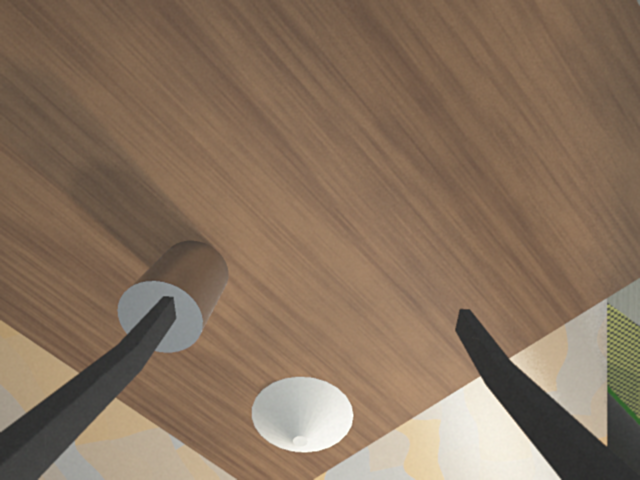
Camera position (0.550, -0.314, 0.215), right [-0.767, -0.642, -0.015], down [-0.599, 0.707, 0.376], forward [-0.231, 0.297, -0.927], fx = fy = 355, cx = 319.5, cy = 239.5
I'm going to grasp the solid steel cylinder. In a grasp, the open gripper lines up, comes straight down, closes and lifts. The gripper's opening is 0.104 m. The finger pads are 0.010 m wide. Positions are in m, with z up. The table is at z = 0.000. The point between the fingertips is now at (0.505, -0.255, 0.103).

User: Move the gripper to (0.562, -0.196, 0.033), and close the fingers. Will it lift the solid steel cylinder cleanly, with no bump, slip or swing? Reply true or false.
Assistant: false
